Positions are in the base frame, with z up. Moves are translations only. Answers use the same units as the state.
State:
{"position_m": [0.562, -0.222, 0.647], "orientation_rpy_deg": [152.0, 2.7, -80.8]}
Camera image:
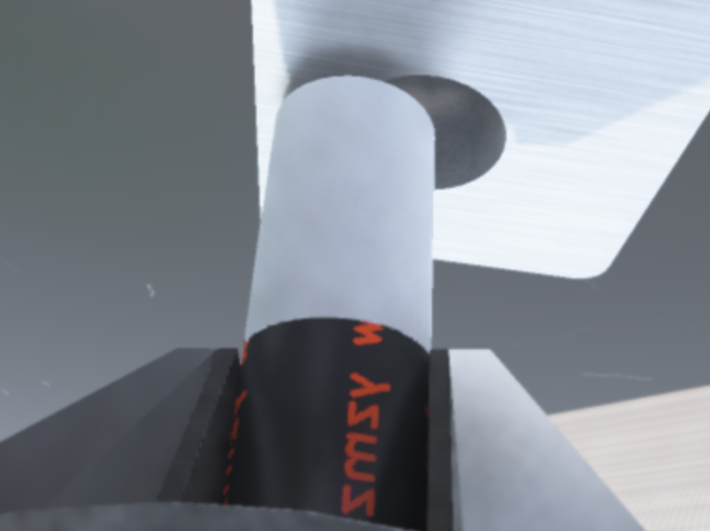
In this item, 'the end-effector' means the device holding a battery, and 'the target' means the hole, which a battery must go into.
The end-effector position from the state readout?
[0.562, -0.222, 0.647]
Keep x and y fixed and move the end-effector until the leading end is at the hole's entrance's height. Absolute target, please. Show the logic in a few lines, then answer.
Now at [0.562, -0.222, 0.647]
Move by [0.000, 0.000, -0.002]
x: 0.562 + 0.000 = 0.562
y: -0.222 + 0.000 = -0.222
z: 0.647 - 0.002 = 0.645
Answer: [0.562, -0.222, 0.645]
